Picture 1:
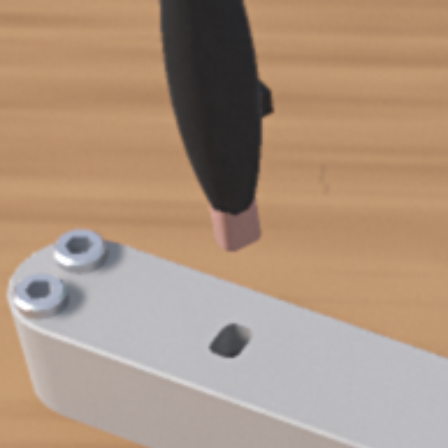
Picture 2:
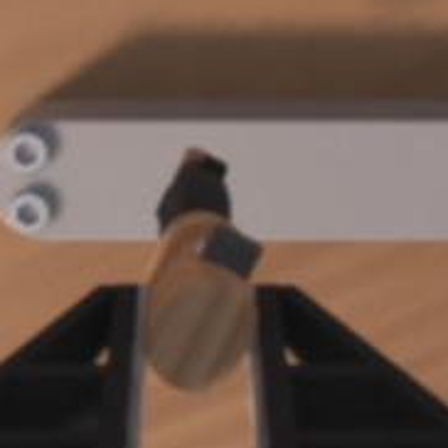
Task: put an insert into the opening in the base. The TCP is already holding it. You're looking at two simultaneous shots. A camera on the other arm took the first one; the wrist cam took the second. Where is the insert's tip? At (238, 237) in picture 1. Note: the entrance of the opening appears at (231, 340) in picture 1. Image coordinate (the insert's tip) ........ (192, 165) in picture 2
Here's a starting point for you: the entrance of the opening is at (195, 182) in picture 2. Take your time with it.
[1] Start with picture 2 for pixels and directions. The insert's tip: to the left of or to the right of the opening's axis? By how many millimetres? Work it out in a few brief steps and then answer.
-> Tip at (192, 165), opening at (195, 182)
Gap along the axis ≈ 10.9 mm
Pushed straight in, it lands at (192, 146)
Its miss has a component of 2.7 px to the left
Scale that way ≈ 7.88 px/mm
Offset = 2.7 / 7.88 = 0.3 mm
Final answer: left, 0.3 mm
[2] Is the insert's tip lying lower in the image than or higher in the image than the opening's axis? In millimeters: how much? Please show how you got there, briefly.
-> Tip at (192, 165), opening at (195, 182)
Gap along the axis ≈ 10.9 mm
Pushed straight in, it lands at (192, 146)
Its miss has a component of 36.2 px toward the top of the picture
Scale that way ≈ 7.78 px/mm
Offset = 36.2 / 7.78 = 4.7 mm
Final answer: higher, 4.7 mm
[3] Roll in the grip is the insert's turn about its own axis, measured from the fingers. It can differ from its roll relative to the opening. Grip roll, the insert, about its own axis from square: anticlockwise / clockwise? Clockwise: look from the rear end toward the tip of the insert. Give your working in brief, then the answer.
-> Across its tip, its midline runs from (180, 159) to (204, 171)
Square in the fingers, that would run from (178, 165) to (205, 165)
So it's rolled about 27° clockwise
Final answer: clockwise
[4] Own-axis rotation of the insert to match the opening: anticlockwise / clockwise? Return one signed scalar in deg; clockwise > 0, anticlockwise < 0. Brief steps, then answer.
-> Across its tip, its midline runs from (180, 159) to (204, 171)
Matched to the opening, that would run from (178, 165) to (205, 165)
So it's rolled about 27° clockwise
Final answer: -27
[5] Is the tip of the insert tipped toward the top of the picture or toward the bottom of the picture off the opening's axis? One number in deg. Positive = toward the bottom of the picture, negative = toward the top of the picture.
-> -1
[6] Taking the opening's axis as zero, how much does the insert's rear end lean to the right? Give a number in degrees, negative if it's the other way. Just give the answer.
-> 1
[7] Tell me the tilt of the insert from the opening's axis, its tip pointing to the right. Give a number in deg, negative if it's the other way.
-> -1
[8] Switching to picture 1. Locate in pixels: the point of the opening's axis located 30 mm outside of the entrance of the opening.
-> (193, 121)
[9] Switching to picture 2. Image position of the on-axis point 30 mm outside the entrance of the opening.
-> (195, 247)
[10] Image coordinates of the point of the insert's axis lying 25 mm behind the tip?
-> (195, 224)
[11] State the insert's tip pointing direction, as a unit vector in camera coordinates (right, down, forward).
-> [-0.01, -0.35, 0.94]
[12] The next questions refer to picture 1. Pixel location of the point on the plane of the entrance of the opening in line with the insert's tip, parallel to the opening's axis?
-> (250, 312)
